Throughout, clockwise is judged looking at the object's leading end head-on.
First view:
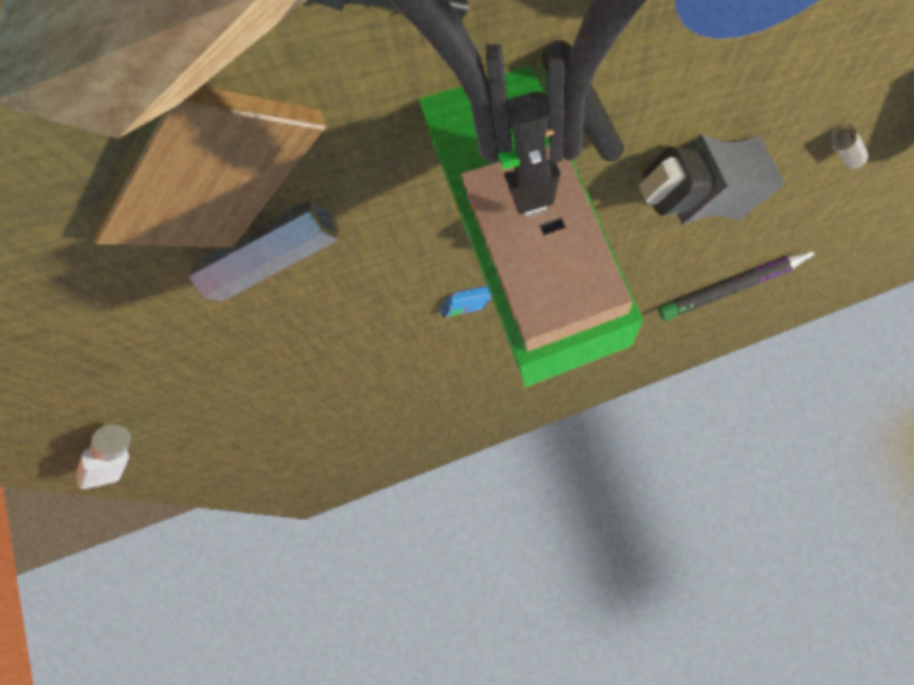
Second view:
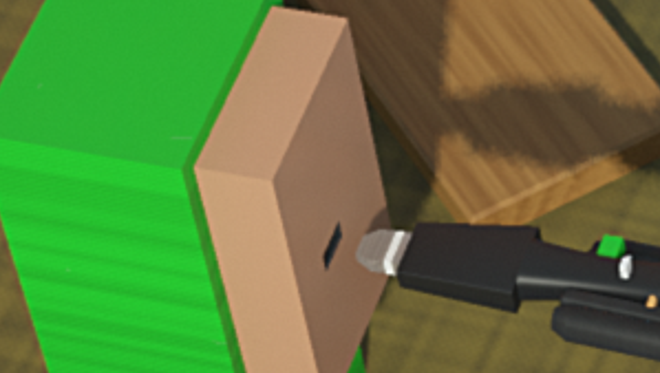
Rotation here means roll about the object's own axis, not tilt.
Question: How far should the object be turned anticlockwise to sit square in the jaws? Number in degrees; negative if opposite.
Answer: 16.3
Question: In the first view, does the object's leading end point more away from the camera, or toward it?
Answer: Away
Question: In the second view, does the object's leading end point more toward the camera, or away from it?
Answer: Away
